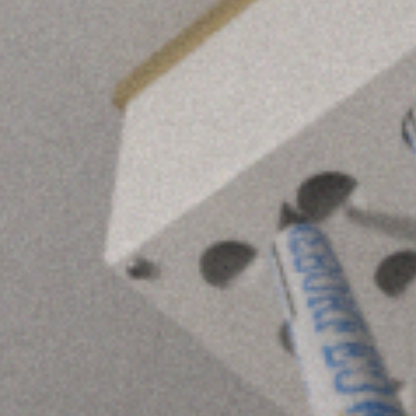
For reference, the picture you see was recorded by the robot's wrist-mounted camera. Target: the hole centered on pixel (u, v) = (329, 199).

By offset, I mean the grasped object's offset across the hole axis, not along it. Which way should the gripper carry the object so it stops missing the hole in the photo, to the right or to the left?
It should carry it to the right.
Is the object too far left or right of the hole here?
left
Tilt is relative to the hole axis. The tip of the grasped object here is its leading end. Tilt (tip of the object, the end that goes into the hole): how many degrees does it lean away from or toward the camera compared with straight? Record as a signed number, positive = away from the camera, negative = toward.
13°
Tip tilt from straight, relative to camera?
13° away from the camera.
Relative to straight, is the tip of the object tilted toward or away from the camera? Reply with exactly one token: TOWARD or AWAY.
AWAY
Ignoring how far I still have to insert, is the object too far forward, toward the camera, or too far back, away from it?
It's too far forward.
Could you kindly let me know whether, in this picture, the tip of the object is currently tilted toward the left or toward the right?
The tip is tilted toward the left.
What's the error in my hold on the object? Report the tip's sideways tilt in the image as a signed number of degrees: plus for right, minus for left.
-6°
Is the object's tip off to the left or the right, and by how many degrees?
The left, 6°
